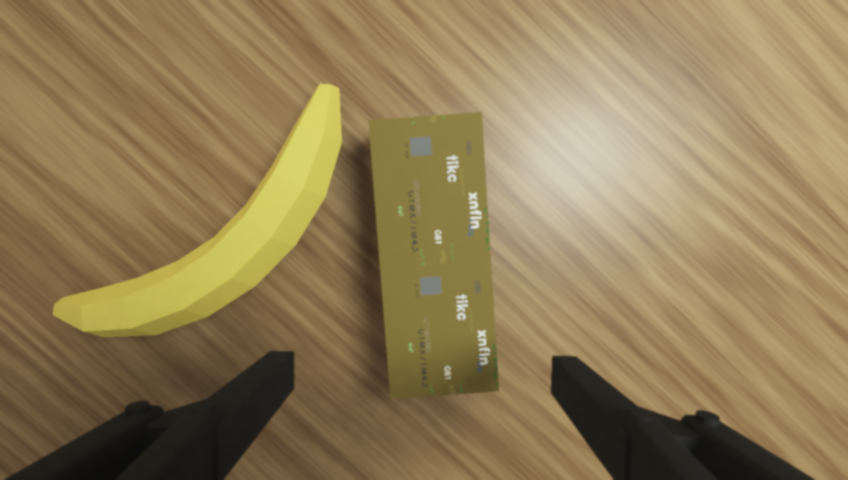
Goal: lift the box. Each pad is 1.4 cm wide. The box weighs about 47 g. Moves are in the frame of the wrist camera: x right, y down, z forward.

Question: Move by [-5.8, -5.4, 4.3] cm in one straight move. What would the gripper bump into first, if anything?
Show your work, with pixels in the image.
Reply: Path of the gripper's tip: [422, 372] to [298, 224]
Height above the table: 6.6 cm to 2.0 cm
After 6.9 cm, a finger hits the box at [426, 270].
Answer: The box

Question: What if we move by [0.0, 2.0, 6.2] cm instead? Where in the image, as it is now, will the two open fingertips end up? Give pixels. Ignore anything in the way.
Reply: [334, 368] and [510, 371]
